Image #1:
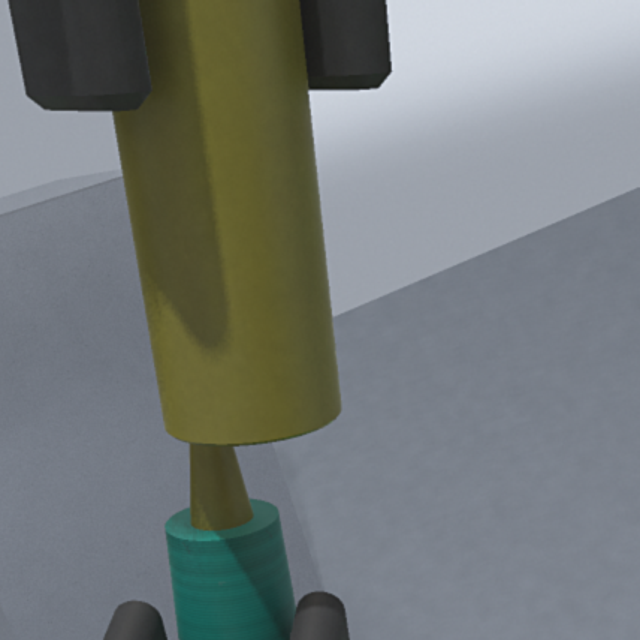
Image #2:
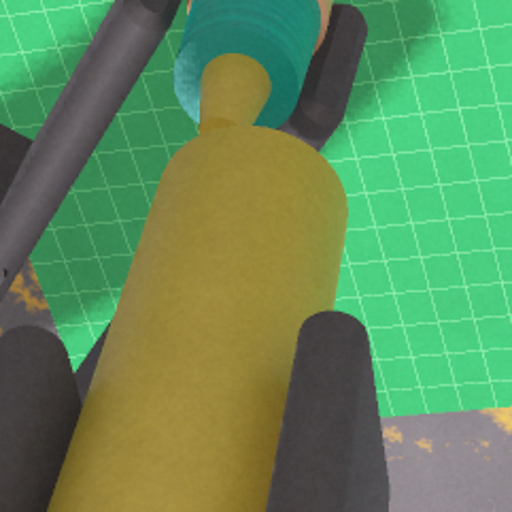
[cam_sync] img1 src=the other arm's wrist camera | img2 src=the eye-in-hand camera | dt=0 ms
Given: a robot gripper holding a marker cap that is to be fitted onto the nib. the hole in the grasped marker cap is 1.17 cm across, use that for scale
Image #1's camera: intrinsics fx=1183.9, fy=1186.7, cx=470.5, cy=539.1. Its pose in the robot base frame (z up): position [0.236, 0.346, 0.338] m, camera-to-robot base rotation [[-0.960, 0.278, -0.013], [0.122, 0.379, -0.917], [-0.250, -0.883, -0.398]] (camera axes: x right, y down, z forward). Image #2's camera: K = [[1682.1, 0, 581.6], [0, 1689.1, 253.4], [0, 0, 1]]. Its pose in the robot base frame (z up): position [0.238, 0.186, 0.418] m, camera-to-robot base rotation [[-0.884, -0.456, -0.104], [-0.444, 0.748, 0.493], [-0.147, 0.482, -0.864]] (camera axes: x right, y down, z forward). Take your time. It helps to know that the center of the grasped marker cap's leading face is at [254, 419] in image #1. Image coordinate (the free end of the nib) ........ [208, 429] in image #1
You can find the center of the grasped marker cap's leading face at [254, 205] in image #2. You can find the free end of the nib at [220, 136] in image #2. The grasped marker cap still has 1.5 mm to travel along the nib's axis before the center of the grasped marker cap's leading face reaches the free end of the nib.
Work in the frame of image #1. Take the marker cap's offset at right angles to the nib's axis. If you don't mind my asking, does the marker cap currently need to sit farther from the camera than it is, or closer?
farther

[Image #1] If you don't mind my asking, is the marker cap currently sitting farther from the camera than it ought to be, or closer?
closer

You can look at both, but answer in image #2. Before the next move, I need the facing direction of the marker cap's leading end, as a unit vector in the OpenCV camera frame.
[-0.03, -0.56, 0.83]

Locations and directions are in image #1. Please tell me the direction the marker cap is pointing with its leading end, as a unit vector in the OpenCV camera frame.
[0.06, 0.92, 0.39]

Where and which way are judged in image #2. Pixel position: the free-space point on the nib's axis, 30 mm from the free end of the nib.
[142, 397]

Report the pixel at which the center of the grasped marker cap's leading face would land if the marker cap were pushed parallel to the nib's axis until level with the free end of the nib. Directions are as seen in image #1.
[257, 438]

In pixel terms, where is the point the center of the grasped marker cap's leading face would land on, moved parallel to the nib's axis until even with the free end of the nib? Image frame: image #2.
[256, 194]

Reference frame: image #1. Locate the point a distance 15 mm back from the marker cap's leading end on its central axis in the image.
[228, 225]

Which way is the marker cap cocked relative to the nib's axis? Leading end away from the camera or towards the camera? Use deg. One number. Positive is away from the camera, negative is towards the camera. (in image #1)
0

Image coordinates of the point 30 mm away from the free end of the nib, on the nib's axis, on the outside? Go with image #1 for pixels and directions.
[148, 31]

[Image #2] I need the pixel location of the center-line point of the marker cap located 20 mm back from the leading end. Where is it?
[212, 374]

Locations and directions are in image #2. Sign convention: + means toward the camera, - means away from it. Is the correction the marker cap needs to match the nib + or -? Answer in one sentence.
The correction is +.

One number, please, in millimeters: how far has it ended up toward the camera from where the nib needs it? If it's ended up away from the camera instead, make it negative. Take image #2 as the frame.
-4.0 mm
